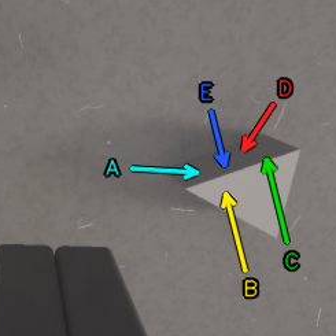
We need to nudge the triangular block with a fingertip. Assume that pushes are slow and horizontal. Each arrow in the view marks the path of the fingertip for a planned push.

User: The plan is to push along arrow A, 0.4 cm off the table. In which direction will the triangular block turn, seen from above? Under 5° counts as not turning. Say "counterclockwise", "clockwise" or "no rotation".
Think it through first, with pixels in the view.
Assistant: The push goes from [132, 168] to [196, 172].
In the view, it goes mostly right.
The center of mass is at [237, 181]. Projected to the push's height, it's at [226, 174].
The push's line passes through the center of mass.
Pushing right, through the center of mass, slides it with almost no turn.
Answer: no rotation
